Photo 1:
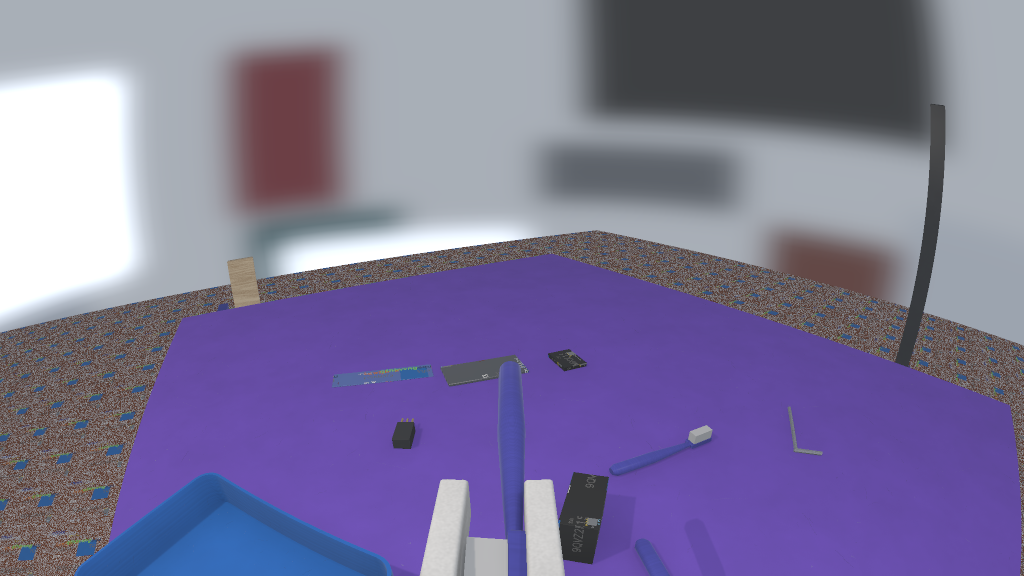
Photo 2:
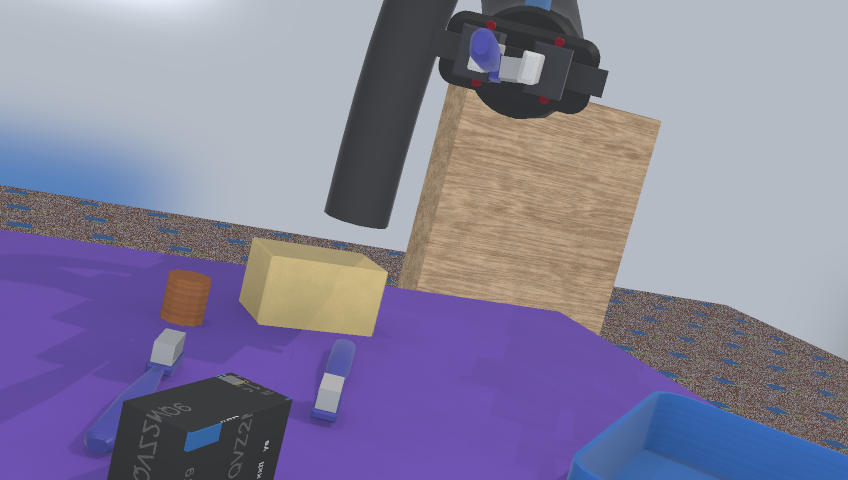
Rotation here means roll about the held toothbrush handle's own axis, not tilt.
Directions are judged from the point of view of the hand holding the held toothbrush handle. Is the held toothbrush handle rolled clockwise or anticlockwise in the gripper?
Clockwise
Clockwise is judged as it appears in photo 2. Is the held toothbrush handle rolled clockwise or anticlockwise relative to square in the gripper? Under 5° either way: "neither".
Anticlockwise
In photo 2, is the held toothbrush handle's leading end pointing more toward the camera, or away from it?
Toward
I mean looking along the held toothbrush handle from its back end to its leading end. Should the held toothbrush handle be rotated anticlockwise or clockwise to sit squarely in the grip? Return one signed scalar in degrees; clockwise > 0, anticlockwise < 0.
-7
